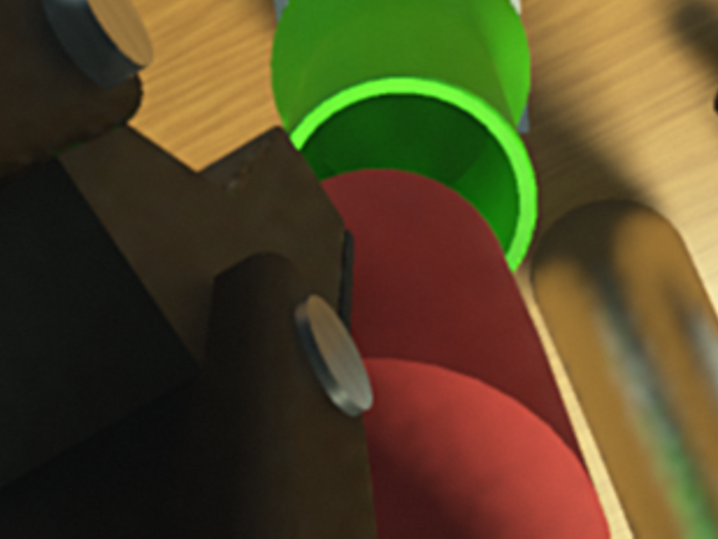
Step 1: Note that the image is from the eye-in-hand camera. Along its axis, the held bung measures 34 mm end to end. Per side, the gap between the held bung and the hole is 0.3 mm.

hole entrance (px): x=401, y=205
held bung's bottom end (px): x=380, y=292
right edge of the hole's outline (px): x=520, y=206
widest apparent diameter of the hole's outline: 236 px
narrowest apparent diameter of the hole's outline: 222 px
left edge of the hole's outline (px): x=284, y=203
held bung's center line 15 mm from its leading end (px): x=378, y=390
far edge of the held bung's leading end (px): x=379, y=410
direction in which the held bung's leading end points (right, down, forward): [0.03, -0.18, 0.98]
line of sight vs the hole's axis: 22°
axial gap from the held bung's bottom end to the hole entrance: 0.0240 m
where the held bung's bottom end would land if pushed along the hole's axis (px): x=383, y=188
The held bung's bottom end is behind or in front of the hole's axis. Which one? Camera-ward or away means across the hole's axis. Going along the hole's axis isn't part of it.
in front
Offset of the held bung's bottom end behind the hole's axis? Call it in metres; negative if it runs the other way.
-0.0018
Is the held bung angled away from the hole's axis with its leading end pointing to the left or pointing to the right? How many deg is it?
0°
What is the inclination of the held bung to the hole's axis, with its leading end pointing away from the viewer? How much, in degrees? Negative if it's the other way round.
0
